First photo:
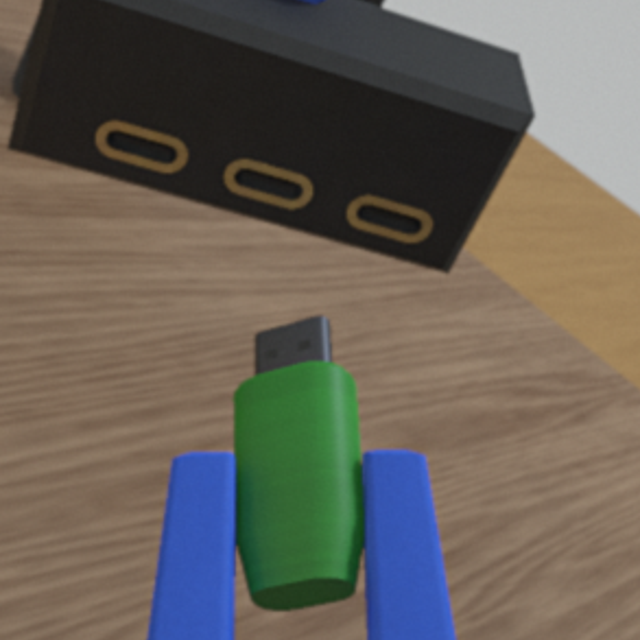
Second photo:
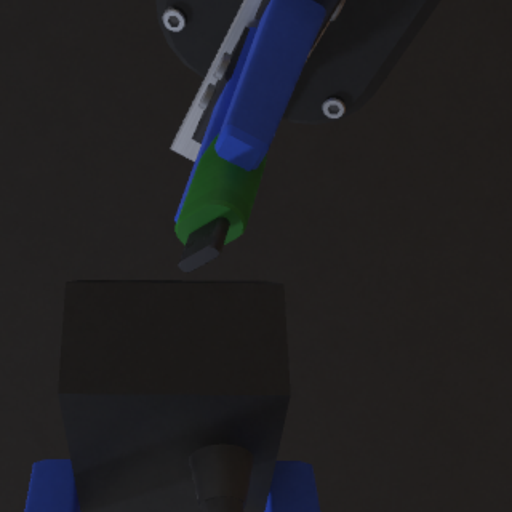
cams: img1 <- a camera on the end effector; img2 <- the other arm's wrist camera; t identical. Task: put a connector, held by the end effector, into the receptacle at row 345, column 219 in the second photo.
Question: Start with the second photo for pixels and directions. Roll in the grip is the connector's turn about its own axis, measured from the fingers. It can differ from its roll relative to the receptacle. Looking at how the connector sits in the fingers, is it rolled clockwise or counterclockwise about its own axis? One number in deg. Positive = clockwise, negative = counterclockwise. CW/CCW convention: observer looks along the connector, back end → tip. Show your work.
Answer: Across its tip, its midline runs from (193, 255) to (204, 265)
Square in the fingers, that would run from (191, 256) to (206, 263)
So it's rolled about 23° counterclockwise
Answer: -23
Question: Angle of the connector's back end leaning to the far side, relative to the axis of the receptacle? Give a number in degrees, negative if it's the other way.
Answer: 7
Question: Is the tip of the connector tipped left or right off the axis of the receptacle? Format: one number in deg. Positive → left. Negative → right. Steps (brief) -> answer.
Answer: Tip at (199, 260)
20 mm back along its center line: (227, 176)
If it were straight, that would be at (198, 162)
The difference has a component of 29.2 px right
At about 6.11 px/mm, that's 29.2 / 6.11 = 4.8 mm
Its back end leans asin(4.8 / 20) = 14° that way, so its tip points left
Answer: 14
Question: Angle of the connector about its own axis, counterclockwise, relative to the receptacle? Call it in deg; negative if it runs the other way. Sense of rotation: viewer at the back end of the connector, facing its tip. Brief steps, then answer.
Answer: Across its tip, its midline runs from (193, 255) to (204, 265)
Matched to the receptacle, that would run from (191, 258) to (206, 261)
So it's rolled about 44° counterclockwise
Answer: 44
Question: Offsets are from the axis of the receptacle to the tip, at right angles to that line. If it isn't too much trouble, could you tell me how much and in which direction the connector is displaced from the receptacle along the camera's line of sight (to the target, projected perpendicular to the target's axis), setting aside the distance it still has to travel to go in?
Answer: 17.2 mm away from the camera
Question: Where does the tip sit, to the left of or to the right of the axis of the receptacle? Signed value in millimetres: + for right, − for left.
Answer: -2.6
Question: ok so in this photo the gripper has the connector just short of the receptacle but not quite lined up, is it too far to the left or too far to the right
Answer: too far to the left
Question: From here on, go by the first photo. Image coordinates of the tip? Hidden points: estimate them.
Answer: (291, 328)
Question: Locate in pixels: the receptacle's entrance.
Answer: (141, 147)
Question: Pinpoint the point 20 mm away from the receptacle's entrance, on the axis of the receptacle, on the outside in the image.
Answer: (128, 253)
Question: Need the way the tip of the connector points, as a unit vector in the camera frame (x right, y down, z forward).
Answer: [-0.03, -0.87, 0.49]
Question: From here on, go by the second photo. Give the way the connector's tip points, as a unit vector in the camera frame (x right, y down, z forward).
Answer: [-0.25, 0.80, -0.54]
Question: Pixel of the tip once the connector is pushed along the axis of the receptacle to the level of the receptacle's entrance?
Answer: (200, 414)
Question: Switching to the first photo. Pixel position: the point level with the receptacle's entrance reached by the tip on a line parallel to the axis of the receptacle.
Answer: (288, 176)
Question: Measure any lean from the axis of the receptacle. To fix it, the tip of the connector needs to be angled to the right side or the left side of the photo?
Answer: It needs to be angled to the right side.
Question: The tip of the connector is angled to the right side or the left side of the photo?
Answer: It is angled to the left side.
